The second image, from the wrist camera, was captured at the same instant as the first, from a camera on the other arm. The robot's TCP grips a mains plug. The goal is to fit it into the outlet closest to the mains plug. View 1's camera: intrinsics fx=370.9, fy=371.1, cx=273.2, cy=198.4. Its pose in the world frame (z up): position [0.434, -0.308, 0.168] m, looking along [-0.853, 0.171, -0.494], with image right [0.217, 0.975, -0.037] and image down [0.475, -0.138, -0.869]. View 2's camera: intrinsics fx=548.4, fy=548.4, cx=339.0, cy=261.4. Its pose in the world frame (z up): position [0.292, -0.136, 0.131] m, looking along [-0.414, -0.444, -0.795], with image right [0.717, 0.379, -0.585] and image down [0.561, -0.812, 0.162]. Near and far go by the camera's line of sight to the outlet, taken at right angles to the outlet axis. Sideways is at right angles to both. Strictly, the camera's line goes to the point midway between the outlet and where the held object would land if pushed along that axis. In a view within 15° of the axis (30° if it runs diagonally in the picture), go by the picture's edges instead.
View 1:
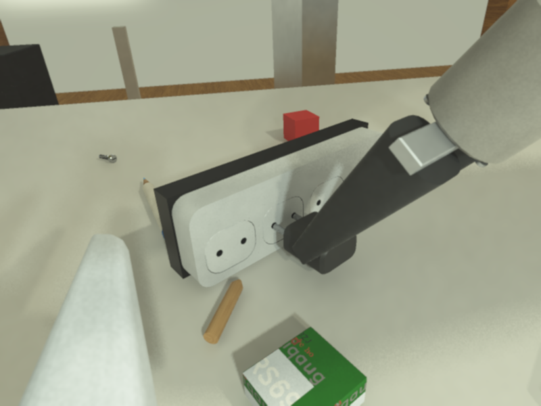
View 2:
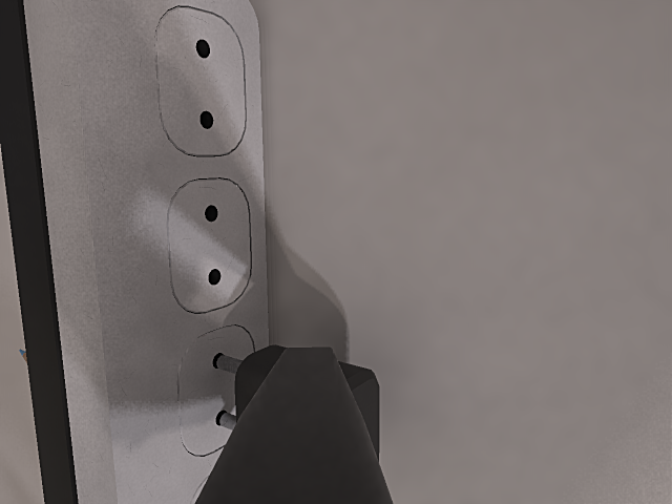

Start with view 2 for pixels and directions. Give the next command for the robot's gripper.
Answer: It's lined up and straight, so guide it straight in.

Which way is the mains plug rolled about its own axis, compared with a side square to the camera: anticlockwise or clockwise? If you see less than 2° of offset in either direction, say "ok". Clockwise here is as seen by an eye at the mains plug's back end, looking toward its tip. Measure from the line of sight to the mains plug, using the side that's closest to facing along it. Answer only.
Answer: anticlockwise
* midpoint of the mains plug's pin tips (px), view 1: (284, 220)
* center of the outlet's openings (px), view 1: (284, 220)
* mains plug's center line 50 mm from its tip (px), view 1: (339, 252)
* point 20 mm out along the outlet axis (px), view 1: (303, 231)
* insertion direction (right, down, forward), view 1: [-0.65, -0.35, 0.67]
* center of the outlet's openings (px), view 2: (220, 389)
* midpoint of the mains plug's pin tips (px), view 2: (222, 390)
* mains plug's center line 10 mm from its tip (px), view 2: (245, 398)
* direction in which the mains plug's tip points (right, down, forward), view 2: [-0.81, -0.11, 0.57]
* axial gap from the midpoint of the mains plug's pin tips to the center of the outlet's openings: 1.0 mm
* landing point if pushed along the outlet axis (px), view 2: (220, 389)
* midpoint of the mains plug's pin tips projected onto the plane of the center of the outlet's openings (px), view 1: (283, 220)

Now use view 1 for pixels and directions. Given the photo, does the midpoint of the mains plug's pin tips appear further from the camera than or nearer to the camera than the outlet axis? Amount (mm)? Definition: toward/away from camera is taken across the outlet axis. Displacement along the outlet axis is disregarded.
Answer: nearer, 0.1 mm
